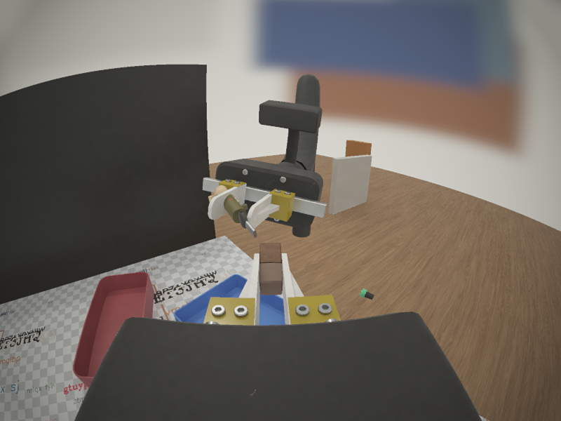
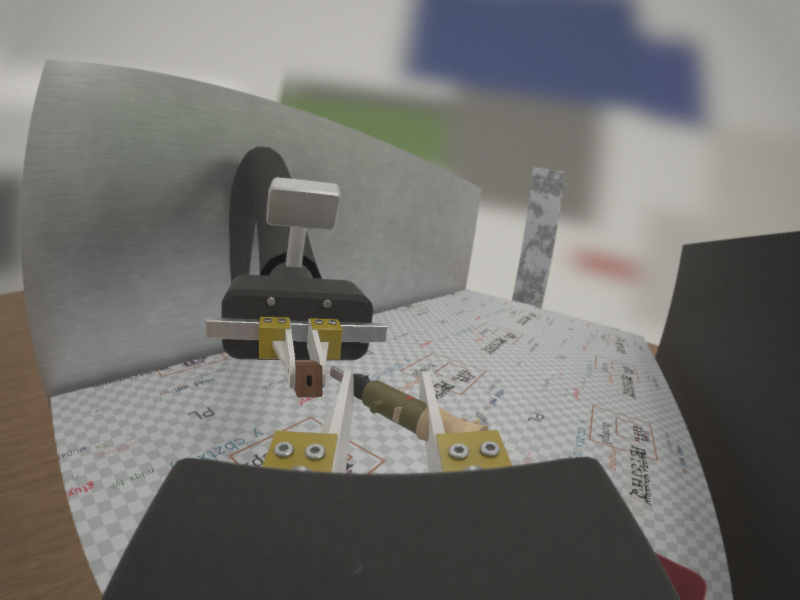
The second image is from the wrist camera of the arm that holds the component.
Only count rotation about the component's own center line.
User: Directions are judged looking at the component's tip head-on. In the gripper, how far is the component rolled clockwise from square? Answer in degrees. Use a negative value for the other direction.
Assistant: -13
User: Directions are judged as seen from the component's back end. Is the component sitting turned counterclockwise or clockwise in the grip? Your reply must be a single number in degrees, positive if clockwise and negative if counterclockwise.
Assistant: +13
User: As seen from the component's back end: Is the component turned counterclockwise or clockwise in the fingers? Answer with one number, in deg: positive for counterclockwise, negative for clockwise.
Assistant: -13
